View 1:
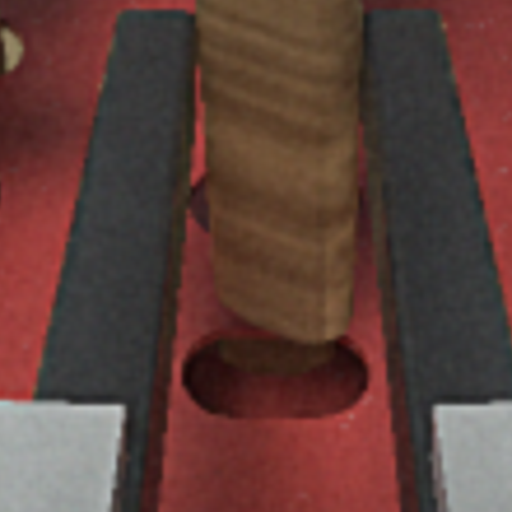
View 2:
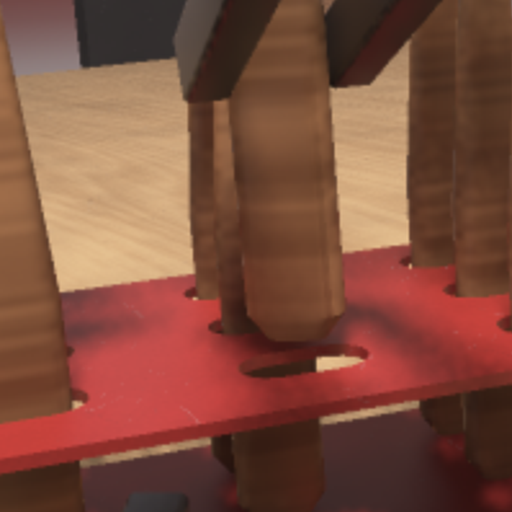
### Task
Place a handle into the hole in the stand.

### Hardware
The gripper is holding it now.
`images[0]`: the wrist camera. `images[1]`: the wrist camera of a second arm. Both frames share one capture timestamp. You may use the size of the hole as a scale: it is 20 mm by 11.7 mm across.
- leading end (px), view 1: (283,318)
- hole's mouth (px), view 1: (275,372)
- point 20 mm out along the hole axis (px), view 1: (275,265)
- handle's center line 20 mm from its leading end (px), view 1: (281,211)
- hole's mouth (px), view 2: (303,360)
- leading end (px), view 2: (298,336)
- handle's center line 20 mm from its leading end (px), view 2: (288,208)
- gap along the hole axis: 2.1 mm
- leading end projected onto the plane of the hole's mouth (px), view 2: (299,349)
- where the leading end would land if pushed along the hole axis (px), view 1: (283,328)

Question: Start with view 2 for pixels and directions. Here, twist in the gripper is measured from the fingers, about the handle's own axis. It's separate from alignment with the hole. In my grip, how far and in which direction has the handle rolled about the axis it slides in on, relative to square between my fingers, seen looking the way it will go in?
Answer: 27° clockwise

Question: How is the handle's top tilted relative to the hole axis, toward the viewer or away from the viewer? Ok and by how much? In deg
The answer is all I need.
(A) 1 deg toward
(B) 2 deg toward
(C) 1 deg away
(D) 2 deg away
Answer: B

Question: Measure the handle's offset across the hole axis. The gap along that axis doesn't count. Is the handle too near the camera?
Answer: No

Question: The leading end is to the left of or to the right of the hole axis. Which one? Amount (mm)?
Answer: 0.5 mm left

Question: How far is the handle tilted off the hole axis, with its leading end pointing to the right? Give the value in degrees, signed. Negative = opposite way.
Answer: 0

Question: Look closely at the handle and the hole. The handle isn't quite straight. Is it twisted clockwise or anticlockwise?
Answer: clockwise

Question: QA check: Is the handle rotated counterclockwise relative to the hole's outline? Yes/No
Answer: No
